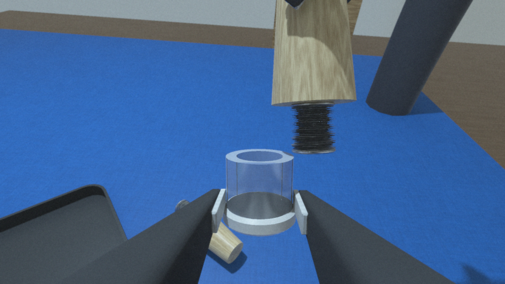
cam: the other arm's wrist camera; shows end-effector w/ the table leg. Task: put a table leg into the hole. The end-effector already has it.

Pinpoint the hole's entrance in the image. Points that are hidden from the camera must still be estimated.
[259, 155]
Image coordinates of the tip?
[313, 151]
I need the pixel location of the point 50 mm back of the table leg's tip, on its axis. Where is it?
[310, 7]
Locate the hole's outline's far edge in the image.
[261, 151]
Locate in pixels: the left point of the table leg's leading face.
[292, 152]
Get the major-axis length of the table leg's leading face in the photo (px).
41 px
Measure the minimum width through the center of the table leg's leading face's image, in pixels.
5 px
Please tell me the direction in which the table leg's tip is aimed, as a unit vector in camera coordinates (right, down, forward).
[0.04, 1.00, 0.08]
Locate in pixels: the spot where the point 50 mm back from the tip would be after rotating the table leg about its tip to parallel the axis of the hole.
[320, 1]
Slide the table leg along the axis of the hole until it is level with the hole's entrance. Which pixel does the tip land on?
[313, 155]
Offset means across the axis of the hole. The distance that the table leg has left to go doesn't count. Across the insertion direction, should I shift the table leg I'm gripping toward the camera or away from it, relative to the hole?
I should shift it toward the camera.
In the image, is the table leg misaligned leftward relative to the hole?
No
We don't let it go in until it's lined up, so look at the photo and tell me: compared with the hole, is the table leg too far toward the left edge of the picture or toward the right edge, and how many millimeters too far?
Toward the right edge, 19.0 mm
